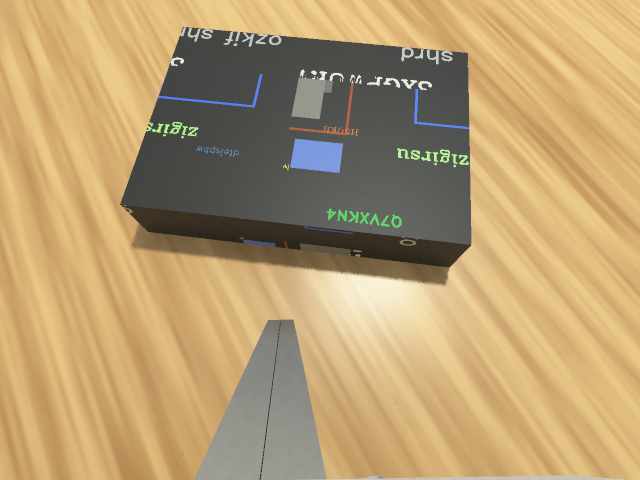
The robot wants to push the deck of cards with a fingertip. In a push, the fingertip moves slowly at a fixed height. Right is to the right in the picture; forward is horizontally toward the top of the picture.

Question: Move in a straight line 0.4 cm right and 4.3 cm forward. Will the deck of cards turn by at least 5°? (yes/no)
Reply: no
